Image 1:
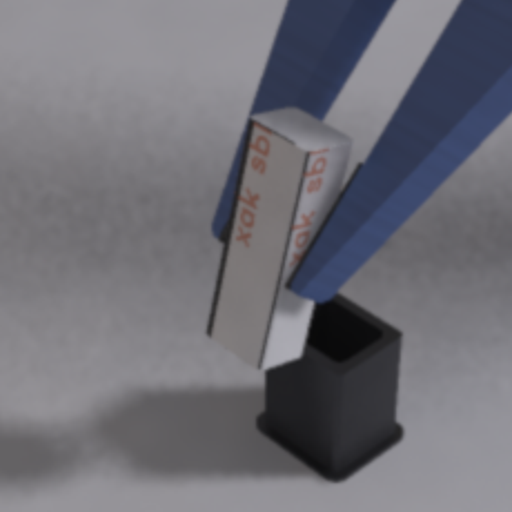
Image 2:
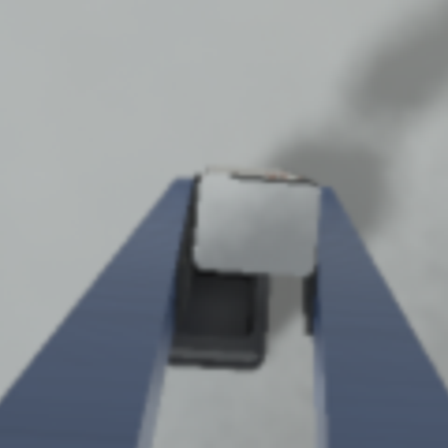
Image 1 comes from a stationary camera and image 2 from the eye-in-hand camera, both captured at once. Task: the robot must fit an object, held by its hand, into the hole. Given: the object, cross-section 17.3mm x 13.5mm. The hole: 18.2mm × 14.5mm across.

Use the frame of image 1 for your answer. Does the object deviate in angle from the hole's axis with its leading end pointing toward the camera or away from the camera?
Toward
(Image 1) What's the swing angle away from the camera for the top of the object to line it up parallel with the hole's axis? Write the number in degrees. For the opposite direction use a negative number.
-11
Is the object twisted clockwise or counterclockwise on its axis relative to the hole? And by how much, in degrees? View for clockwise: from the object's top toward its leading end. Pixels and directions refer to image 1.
0°
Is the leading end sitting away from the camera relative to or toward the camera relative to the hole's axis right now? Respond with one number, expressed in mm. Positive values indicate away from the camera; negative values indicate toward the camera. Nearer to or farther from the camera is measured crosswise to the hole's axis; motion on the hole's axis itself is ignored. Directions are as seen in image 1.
-8.3
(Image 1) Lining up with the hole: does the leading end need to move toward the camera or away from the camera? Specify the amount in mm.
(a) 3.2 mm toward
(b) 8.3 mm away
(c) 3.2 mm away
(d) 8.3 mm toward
b
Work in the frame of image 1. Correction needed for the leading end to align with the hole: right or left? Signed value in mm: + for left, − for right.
-16.7
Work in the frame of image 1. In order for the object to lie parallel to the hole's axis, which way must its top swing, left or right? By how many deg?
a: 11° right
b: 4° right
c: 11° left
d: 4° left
c
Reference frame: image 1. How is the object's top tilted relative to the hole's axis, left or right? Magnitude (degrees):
Right, 11°
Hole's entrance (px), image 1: (332, 329)
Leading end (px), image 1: (253, 343)
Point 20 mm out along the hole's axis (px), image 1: (335, 255)
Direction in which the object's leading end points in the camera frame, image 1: [-0.13, 0.83, 0.55]
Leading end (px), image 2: (246, 202)
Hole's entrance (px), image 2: (208, 296)
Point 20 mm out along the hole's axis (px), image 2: (210, 282)
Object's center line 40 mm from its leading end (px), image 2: (255, 219)
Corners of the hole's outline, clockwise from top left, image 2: (163, 254), (258, 260), (253, 339), (156, 333)
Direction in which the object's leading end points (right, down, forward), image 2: [-0.06, 0.12, 0.99]
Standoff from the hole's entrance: 3.0 mm
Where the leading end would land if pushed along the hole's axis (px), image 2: (245, 205)
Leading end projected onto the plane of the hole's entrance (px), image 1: (253, 354)
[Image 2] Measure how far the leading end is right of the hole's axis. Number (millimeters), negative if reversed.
6.9
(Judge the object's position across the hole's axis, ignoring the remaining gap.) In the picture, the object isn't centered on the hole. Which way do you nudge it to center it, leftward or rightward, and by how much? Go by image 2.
Leftward, 6.9 mm
